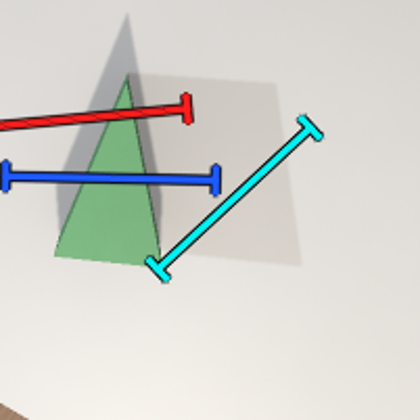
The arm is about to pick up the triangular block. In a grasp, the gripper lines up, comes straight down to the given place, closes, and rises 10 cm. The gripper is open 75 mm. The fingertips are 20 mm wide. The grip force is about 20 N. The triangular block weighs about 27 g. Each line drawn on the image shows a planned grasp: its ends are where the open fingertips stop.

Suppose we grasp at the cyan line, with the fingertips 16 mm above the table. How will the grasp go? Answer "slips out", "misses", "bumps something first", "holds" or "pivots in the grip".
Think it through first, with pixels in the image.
Open fingertips: (157, 269) and (310, 127)
Way in: a finger hits the triangular block at (135, 261).
Answer: bumps something first
